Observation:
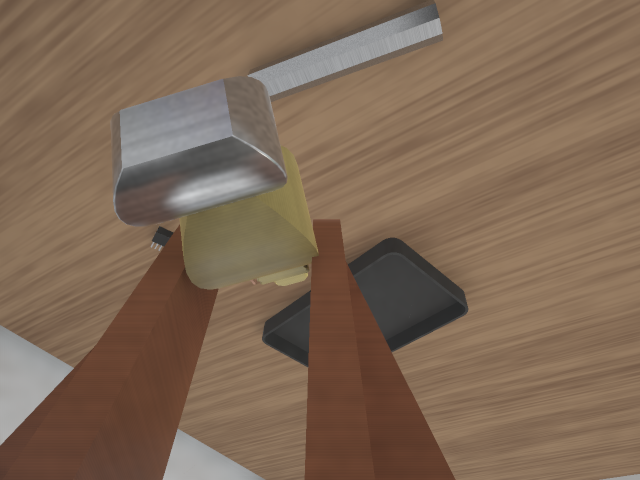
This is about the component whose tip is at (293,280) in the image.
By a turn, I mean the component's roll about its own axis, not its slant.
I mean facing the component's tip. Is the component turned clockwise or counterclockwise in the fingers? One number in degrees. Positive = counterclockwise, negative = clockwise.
-13
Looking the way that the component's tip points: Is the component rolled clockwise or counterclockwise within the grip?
Counterclockwise
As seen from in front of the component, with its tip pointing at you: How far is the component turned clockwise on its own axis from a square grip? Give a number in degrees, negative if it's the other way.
13
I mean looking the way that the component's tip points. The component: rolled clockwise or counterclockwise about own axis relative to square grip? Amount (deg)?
13° counterclockwise
